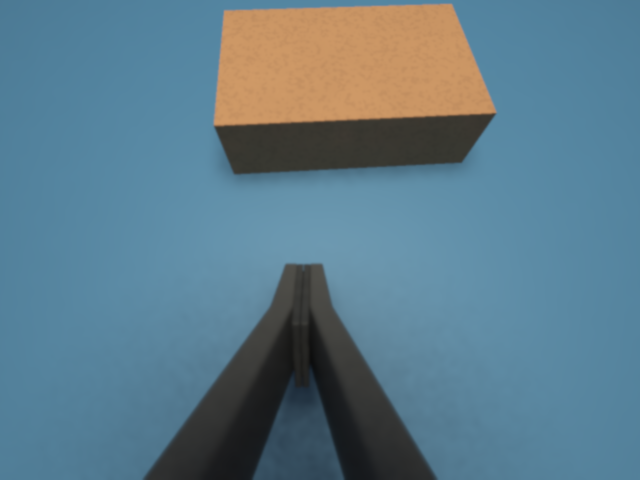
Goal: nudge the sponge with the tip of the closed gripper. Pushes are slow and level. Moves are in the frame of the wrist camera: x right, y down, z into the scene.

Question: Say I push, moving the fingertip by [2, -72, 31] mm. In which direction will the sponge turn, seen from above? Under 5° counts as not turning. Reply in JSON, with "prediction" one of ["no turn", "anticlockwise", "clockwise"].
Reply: {"prediction": "clockwise"}

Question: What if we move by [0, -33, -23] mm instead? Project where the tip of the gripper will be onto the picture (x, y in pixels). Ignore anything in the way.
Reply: [300, 179]

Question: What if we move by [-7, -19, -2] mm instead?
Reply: [281, 236]

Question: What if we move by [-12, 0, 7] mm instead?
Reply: [273, 288]

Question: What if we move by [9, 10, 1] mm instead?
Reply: [329, 319]
